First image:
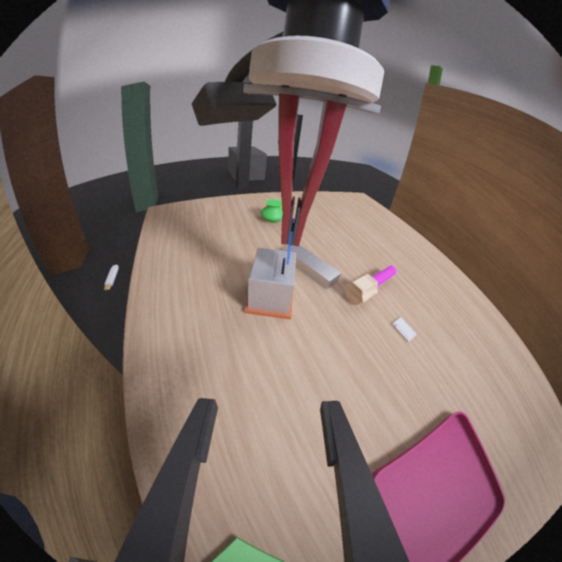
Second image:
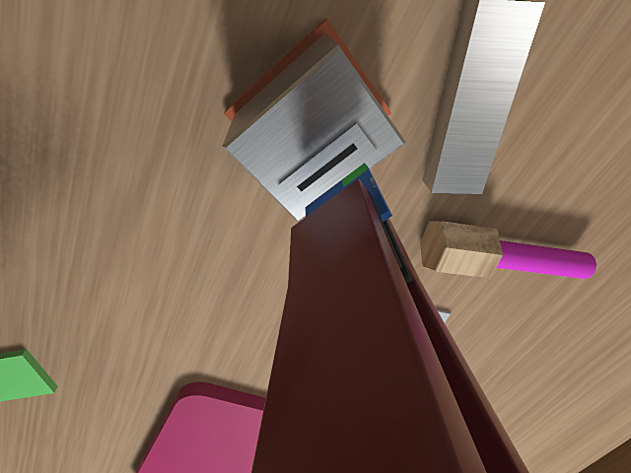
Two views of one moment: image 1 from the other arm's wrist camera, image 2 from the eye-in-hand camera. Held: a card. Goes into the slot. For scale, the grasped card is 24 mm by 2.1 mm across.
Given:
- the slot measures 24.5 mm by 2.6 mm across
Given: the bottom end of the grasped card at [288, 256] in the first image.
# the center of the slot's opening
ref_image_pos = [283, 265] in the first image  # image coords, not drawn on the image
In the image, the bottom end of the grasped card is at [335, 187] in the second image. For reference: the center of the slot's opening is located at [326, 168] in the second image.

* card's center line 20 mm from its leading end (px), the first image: [290, 237]
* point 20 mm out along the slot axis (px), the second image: [332, 194]
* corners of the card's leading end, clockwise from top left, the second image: [304, 207], [364, 162], [368, 167], [309, 211]
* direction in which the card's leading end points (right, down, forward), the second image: [-0.05, -0.51, 0.86]
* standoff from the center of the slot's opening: 10.8 mm
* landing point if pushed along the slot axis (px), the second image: [332, 173]
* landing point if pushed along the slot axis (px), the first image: [286, 266]
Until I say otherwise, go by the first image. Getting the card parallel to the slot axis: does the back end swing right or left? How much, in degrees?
1° right
